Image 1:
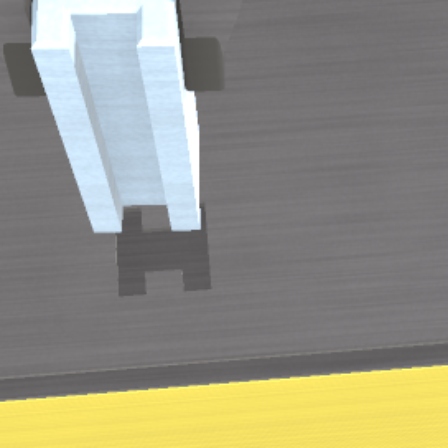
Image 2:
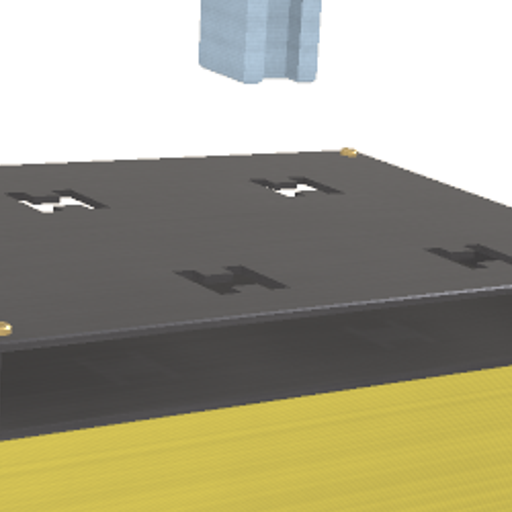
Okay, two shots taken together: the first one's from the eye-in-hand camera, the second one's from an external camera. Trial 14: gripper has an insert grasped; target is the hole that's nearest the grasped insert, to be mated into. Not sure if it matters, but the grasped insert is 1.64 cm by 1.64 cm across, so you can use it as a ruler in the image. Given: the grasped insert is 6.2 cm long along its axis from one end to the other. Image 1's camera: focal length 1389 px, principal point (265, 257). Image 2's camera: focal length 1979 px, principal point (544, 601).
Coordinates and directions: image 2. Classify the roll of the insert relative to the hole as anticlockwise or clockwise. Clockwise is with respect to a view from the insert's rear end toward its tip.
clockwise

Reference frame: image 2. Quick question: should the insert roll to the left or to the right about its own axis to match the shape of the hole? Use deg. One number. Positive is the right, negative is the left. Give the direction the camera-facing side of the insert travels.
3.6

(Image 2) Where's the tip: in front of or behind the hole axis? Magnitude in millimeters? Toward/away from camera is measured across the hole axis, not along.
in front, 3.3 mm

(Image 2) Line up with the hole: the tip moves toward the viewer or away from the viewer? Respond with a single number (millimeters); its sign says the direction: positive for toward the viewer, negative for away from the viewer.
-3.3

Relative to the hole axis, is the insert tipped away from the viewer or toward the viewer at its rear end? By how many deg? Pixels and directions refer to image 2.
toward, 0.5°
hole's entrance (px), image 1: (162, 249)
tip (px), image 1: (147, 183)
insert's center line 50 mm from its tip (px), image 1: (113, 30)
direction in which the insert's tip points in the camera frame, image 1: [0.00, 0.33, 0.94]
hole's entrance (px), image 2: (231, 279)
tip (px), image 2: (257, 75)
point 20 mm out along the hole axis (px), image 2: (238, 181)
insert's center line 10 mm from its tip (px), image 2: (260, 22)
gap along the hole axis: 41.7 mm
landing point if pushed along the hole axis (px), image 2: (242, 284)
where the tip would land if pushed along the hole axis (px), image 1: (162, 269)
